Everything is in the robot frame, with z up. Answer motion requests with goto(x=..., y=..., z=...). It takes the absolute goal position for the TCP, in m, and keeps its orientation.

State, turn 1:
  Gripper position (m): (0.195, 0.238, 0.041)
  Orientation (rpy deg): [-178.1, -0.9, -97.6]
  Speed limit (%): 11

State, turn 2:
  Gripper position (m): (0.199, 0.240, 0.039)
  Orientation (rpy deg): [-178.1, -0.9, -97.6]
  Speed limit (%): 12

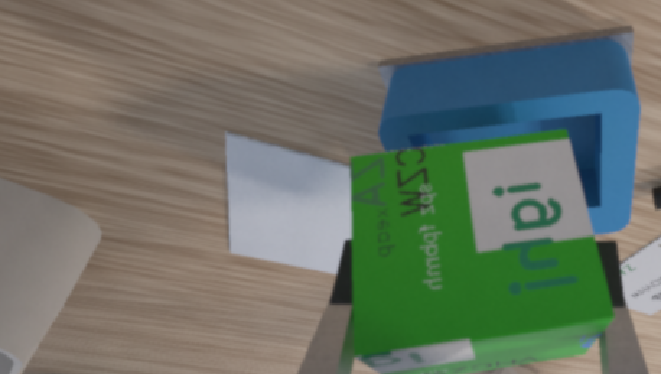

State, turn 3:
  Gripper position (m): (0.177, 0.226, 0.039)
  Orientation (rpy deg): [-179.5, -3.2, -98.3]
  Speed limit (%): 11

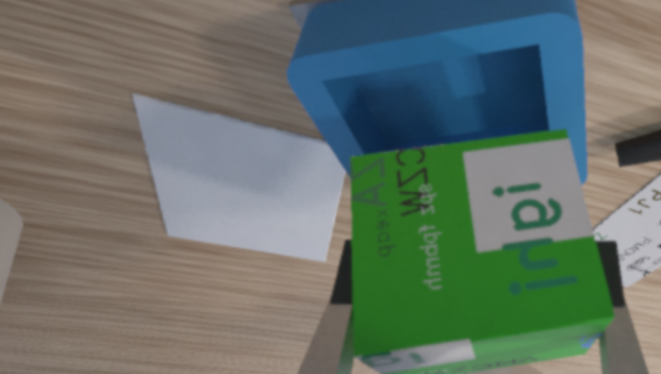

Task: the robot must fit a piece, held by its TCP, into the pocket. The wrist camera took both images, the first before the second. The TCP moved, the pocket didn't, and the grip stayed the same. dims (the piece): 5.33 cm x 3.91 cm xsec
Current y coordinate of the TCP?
0.226 m
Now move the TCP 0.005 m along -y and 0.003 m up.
goto(x=0.177, y=0.221, z=0.042)
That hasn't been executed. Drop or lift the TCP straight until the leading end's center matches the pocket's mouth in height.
goto(x=0.177, y=0.226, z=0.025)
